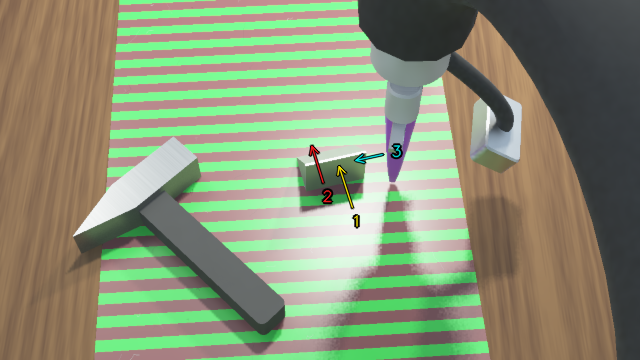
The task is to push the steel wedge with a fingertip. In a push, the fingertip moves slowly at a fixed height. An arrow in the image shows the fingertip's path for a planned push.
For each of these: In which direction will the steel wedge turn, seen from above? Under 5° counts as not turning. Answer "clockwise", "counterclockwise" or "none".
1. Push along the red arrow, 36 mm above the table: clockwise
